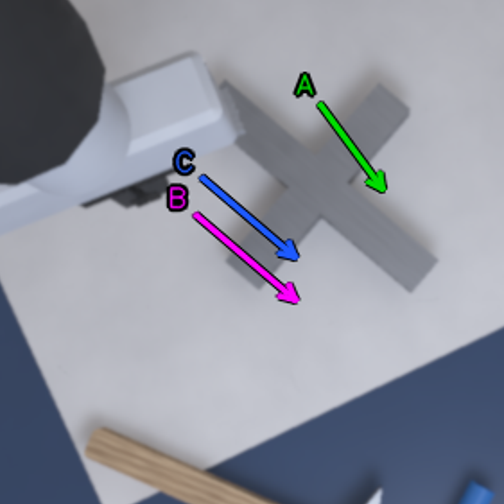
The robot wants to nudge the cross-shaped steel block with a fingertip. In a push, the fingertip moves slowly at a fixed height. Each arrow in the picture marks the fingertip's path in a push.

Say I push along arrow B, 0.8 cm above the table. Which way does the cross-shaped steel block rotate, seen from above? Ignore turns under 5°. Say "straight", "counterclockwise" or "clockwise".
counterclockwise
